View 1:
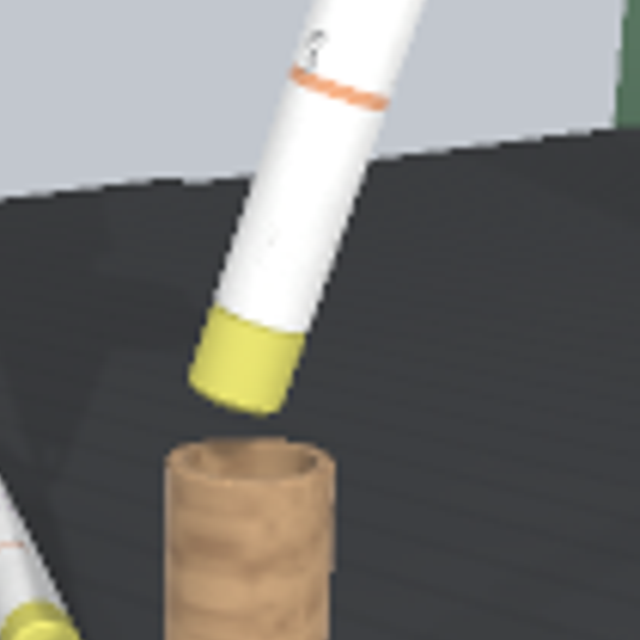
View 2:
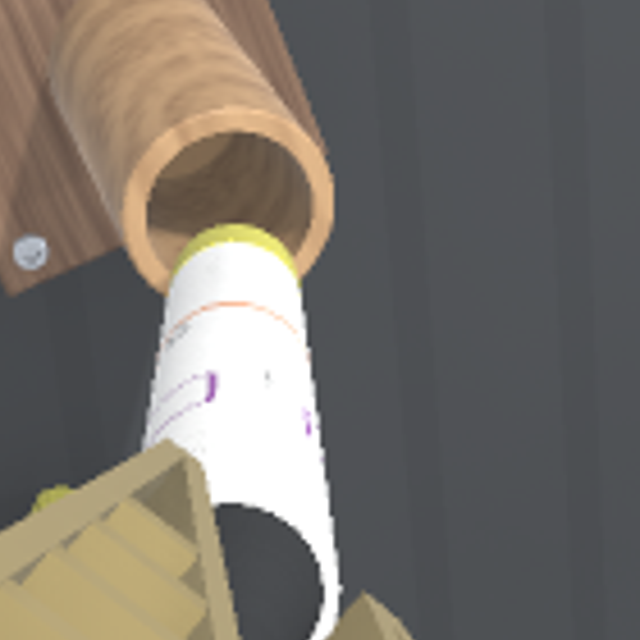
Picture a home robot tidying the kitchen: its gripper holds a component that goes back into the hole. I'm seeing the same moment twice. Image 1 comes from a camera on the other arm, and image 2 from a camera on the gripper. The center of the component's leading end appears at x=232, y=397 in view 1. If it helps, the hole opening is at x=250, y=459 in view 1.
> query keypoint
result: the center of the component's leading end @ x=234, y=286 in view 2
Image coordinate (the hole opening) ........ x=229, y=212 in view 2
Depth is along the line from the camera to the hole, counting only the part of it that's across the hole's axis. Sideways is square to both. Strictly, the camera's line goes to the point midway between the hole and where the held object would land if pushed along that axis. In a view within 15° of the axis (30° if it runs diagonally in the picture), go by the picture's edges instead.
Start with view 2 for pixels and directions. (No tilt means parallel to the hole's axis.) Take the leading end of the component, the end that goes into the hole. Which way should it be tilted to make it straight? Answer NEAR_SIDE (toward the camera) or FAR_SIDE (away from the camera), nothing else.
NEAR_SIDE
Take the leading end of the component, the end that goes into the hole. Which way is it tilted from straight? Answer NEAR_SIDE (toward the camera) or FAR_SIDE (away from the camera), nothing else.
FAR_SIDE
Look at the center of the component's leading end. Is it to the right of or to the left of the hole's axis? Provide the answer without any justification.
left
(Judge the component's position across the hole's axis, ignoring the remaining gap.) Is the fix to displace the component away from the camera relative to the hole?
No
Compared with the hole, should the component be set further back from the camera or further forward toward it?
Further forward
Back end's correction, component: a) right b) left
a
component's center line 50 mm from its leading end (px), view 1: x=348, y=59
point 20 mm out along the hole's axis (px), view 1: x=254, y=323
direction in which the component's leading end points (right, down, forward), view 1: [-0.30, 0.88, 0.37]
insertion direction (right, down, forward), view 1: [0.00, 0.93, 0.36]
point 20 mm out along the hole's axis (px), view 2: x=270, y=278
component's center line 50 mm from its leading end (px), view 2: x=233, y=389
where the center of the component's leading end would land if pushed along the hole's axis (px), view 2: x=219, y=260
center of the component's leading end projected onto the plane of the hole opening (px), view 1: x=231, y=450
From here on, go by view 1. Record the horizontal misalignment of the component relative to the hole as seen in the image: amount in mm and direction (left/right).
3 mm left
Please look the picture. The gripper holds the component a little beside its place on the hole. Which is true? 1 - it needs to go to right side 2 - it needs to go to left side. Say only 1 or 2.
1
